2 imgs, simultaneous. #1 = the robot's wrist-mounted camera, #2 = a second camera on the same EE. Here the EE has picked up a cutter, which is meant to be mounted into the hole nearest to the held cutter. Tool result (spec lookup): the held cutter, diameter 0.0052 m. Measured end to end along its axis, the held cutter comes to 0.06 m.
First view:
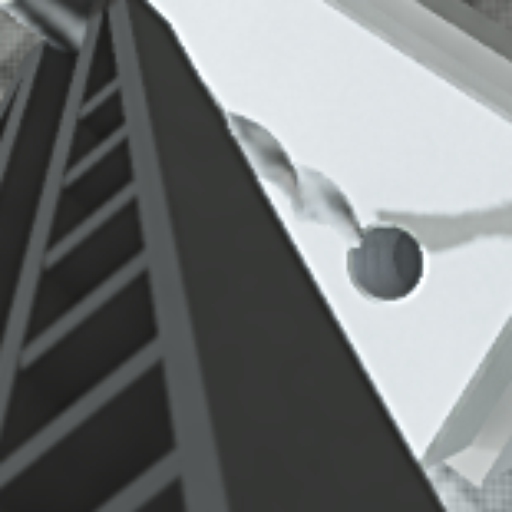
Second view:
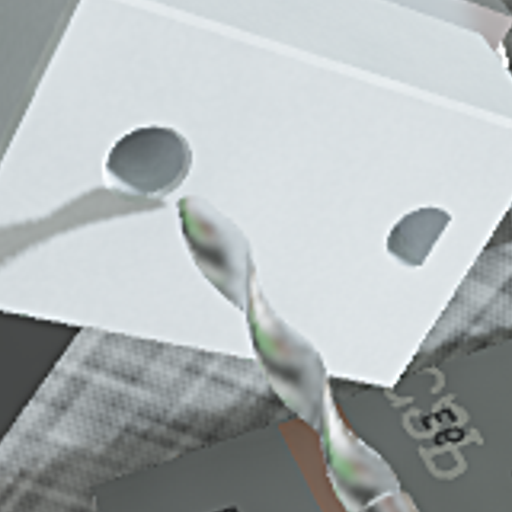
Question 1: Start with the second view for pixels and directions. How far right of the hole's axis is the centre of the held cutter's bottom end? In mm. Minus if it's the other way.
+1.9
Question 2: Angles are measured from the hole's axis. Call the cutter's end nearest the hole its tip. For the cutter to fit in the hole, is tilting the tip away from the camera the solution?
Yes
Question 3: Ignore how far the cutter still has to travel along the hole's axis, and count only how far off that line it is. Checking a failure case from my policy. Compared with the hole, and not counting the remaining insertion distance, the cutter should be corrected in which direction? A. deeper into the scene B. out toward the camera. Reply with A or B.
B
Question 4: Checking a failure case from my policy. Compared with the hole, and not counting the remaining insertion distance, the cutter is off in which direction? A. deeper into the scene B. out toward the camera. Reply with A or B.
A
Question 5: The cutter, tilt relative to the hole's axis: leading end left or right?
left
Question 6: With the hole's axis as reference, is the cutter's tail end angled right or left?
right
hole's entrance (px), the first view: [386, 263]
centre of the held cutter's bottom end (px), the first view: [348, 226]
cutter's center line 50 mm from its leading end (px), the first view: [74, 20]
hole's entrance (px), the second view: [147, 164]
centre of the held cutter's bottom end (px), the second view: [193, 205]
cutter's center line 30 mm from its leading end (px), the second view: [361, 477]
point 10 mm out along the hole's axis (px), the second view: [182, 232]
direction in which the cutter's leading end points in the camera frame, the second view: [-0.52, -0.81, 0.28]
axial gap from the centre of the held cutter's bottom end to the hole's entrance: 2.8 mm
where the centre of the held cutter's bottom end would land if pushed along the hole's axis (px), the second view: [183, 187]
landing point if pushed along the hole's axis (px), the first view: [356, 226]
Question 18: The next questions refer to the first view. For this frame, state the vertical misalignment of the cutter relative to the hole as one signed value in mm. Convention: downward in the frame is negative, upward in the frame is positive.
+3.8 mm
